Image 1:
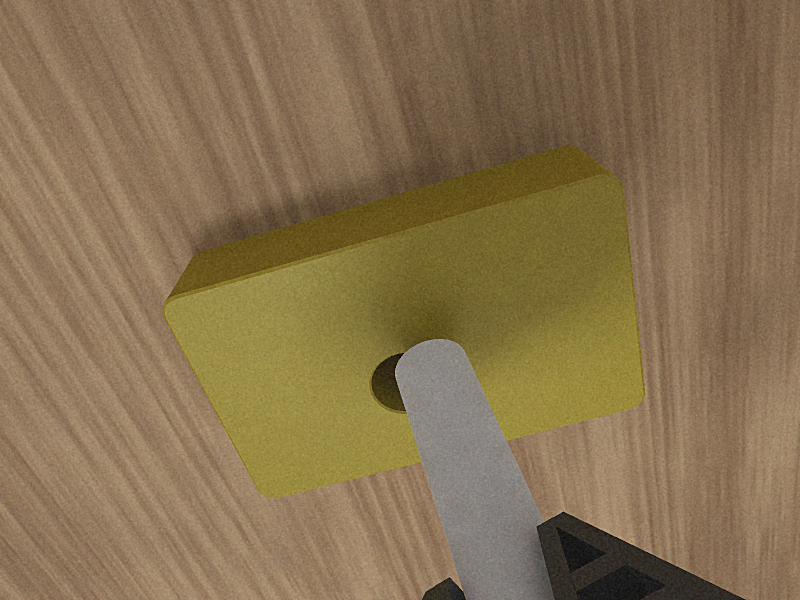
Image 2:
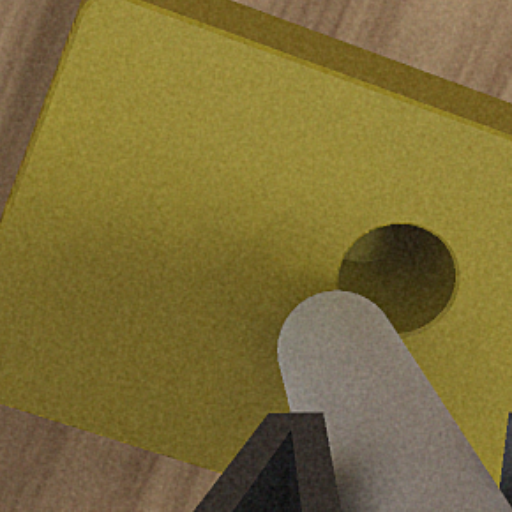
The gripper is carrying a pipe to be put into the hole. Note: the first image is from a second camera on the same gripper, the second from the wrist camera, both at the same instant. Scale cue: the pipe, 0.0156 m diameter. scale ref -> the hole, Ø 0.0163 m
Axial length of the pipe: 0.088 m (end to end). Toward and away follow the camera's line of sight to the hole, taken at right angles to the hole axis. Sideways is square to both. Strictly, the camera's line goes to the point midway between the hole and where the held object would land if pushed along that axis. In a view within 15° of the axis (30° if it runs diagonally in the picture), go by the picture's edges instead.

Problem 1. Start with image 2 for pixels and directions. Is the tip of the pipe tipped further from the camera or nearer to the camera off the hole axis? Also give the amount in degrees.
Further, 14 degrees
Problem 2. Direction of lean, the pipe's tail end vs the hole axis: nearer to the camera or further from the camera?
Nearer
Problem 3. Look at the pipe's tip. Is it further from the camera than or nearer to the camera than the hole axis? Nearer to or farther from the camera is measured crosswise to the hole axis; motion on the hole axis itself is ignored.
Further
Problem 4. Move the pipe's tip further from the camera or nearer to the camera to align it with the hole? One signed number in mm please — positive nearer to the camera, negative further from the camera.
1.4
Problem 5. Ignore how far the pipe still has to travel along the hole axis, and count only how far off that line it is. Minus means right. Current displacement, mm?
10.9 mm
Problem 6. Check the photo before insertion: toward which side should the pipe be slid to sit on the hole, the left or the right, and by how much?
The right, 10.9 mm
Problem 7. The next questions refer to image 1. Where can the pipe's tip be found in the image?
(431, 367)
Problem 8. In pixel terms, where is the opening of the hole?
(407, 383)
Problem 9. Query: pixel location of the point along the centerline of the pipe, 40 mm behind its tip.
(498, 539)
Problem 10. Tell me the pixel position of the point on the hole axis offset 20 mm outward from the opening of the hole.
(413, 442)
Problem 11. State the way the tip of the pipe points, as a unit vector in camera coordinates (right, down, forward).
[-0.23, -0.60, 0.77]
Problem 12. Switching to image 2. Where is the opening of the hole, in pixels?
(397, 281)
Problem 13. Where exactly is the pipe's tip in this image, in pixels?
(337, 350)
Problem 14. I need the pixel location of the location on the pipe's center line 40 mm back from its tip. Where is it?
(394, 482)
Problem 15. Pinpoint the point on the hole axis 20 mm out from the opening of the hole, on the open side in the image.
(435, 360)
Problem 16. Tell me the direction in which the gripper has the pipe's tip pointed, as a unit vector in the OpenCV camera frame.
[0.00, 0.04, 1.00]
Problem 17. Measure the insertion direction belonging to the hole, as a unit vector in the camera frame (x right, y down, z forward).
[-0.04, -0.20, 0.98]
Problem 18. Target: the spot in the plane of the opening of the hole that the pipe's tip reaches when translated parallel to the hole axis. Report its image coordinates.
(326, 318)
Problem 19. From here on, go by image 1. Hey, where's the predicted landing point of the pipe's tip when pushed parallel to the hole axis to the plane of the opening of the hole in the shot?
(427, 346)
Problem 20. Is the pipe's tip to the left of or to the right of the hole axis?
Right
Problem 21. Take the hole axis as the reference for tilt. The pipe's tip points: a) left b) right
a
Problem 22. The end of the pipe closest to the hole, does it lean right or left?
It leans left.
